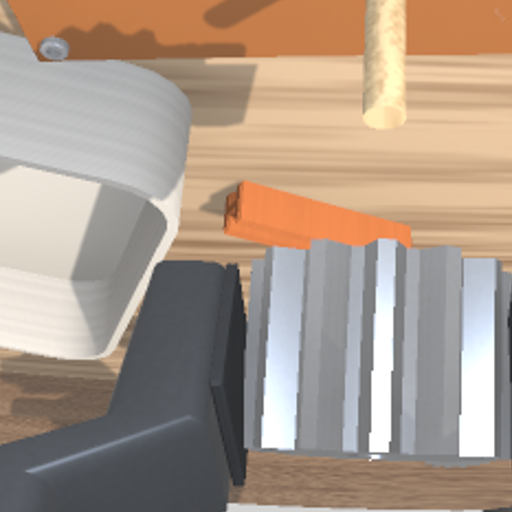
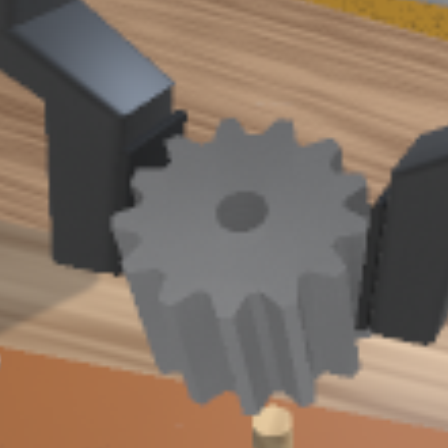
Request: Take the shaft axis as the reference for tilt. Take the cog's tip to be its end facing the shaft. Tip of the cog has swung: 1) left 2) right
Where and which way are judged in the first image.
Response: 2
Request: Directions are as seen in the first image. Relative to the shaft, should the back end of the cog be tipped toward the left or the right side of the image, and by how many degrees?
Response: Toward the right side, 2.2 degrees
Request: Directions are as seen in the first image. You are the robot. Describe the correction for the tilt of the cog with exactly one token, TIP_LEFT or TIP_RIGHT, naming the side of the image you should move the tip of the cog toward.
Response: TIP_LEFT
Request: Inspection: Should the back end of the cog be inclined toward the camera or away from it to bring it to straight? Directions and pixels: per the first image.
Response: The back end should be inclined 10.0° toward the camera.
